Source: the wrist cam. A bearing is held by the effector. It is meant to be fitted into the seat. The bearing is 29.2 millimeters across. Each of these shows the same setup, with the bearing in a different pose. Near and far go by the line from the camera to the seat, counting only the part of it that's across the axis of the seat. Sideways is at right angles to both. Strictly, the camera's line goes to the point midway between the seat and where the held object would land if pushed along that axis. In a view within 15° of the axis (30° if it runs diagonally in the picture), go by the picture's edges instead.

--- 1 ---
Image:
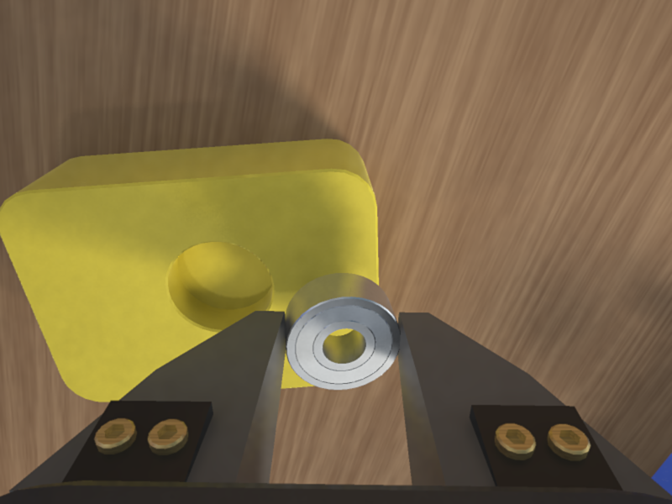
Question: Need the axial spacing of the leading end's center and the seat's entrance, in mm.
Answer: 12

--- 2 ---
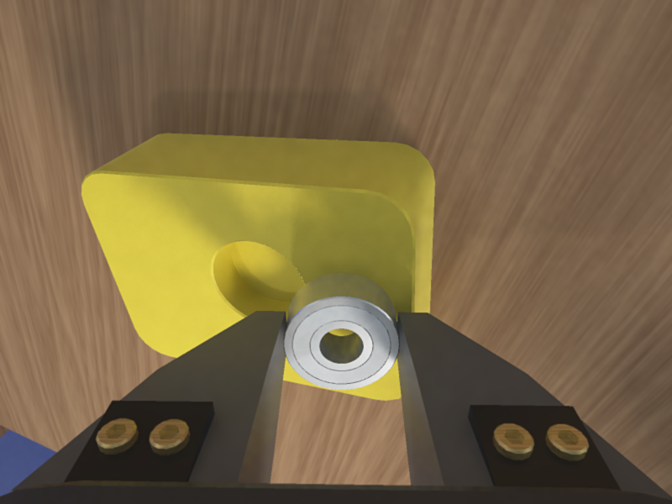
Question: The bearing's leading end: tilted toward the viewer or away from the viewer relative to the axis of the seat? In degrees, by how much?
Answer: 14° away
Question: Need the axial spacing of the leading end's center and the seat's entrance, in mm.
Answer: 5

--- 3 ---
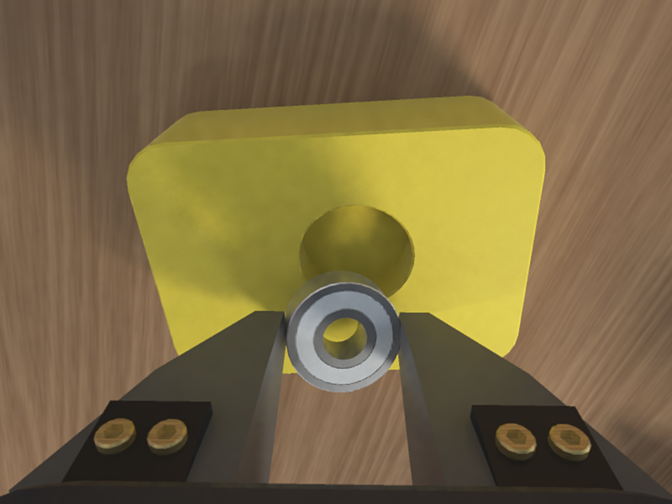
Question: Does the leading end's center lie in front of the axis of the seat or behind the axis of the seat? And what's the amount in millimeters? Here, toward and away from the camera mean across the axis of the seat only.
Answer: 17 mm behind
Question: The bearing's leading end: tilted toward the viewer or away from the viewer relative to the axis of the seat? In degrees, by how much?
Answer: 17° away
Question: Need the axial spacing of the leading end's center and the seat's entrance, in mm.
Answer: 5

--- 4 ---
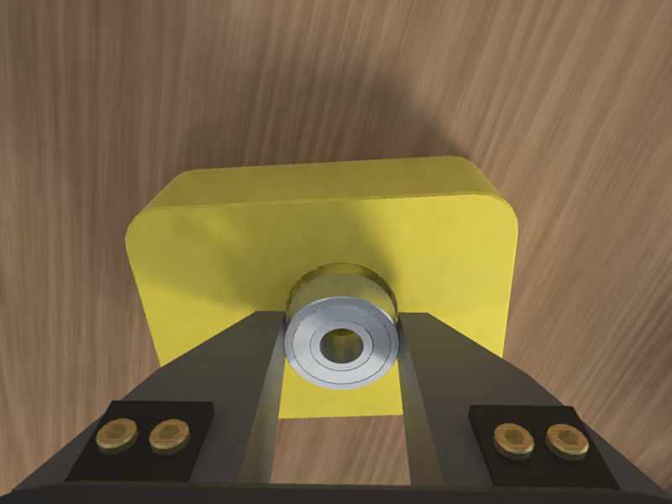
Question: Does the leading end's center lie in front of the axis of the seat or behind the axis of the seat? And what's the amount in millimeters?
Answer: 0 mm
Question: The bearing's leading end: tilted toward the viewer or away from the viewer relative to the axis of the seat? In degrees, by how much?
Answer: 0°
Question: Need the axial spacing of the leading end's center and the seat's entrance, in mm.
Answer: 3

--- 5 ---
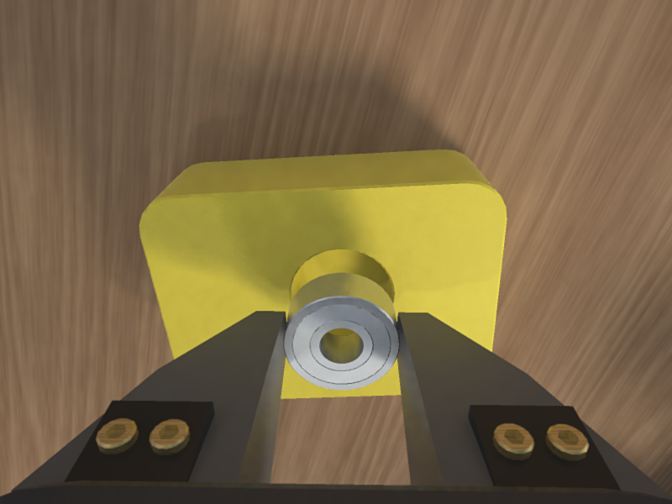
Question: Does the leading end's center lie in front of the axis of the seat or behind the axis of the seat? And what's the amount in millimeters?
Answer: 0 mm
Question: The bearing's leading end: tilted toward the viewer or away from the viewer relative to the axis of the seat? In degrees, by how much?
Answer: 0°
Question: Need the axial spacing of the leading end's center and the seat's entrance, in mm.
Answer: 12

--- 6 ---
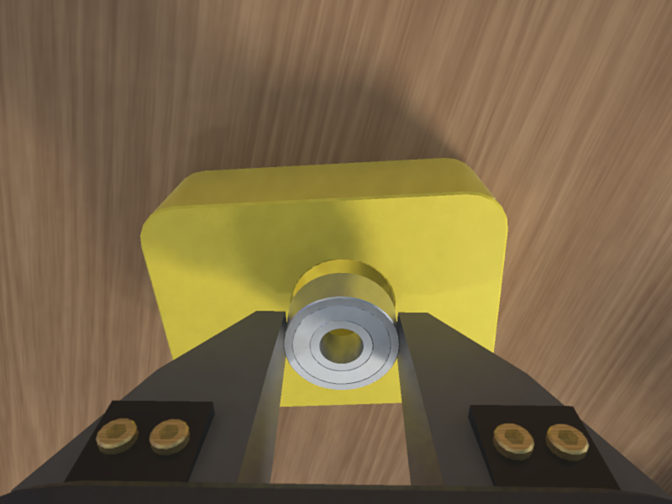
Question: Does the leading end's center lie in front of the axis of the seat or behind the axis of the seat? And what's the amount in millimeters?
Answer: 3 mm in front
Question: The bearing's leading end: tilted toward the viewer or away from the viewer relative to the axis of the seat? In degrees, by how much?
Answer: 0°
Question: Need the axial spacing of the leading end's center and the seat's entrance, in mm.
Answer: 11

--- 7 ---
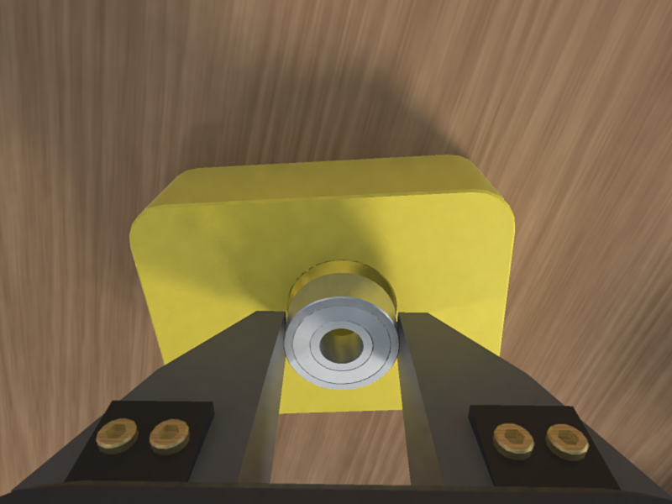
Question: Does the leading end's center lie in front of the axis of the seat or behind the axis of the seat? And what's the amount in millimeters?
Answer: 0 mm
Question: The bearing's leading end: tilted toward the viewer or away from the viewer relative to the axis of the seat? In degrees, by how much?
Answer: 0°
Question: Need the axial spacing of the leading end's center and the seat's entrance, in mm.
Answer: 5

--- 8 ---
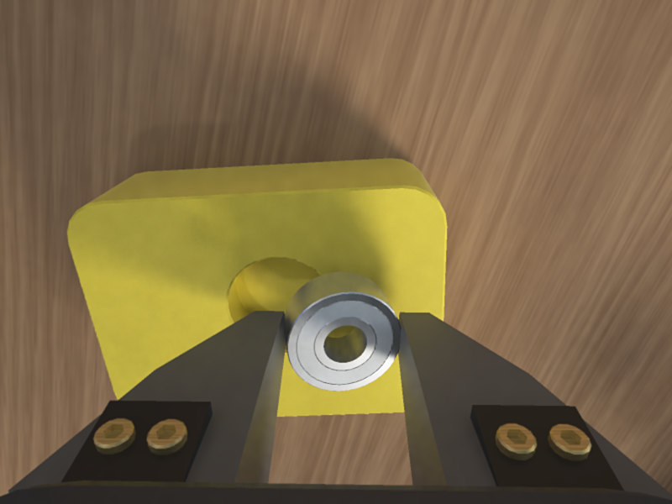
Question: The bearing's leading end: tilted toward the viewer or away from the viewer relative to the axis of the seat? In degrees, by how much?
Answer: 2° away
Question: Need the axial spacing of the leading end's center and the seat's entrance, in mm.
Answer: 5
